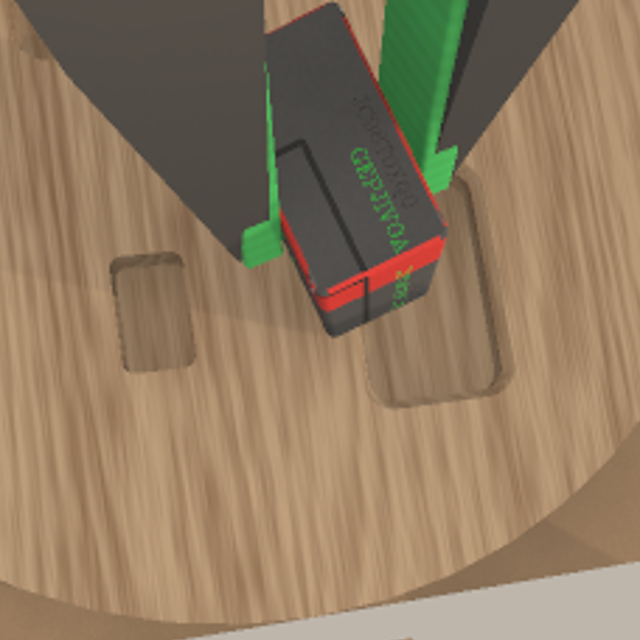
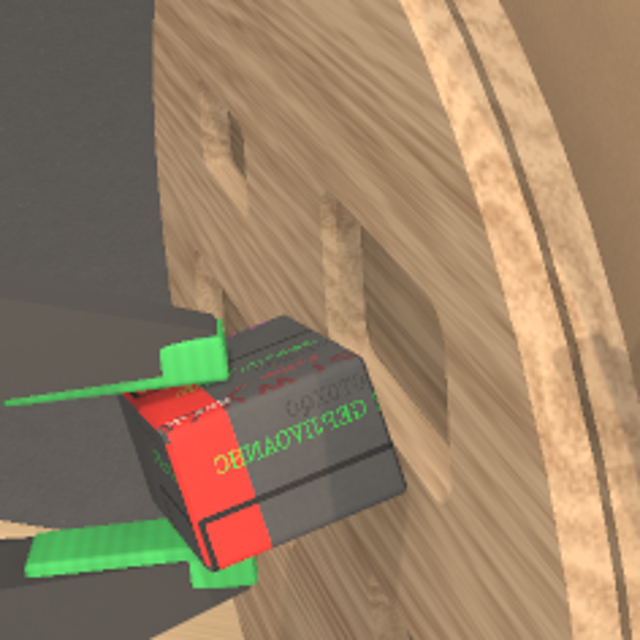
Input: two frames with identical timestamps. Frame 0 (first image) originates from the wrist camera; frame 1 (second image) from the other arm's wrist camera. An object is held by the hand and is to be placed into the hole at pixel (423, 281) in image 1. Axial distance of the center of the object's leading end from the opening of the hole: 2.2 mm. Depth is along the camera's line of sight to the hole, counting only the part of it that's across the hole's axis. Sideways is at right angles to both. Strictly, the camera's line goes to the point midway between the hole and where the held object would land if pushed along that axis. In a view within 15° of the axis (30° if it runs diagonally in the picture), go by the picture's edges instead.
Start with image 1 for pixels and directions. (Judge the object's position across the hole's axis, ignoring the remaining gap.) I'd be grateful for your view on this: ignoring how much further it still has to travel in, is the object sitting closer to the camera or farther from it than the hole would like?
farther

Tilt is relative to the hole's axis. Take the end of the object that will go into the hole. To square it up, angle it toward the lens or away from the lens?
Toward the lens

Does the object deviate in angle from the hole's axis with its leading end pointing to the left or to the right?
right

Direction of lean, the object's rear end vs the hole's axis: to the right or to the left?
left

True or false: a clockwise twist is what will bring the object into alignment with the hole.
True
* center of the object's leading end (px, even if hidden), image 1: (337, 226)
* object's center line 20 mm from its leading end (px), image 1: (332, 184)
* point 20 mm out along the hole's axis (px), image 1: (451, 241)
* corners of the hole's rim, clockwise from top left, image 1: (337, 178), (469, 166), (509, 384), (374, 402)
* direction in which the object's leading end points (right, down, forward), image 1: [0.07, 0.02, 1.00]
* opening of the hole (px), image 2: (380, 336)
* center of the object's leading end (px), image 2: (343, 395)
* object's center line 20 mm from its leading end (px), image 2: (234, 439)
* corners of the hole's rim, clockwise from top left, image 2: (322, 193), (438, 318), (446, 502), (332, 350)
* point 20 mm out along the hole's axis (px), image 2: (259, 357)
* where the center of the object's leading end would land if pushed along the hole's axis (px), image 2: (356, 393)
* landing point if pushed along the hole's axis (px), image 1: (335, 230)

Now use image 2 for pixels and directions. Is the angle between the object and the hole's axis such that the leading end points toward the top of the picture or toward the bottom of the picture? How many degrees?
11 degrees up

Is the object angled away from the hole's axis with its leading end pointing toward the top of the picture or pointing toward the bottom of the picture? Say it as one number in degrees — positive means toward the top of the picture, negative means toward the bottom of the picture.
+11
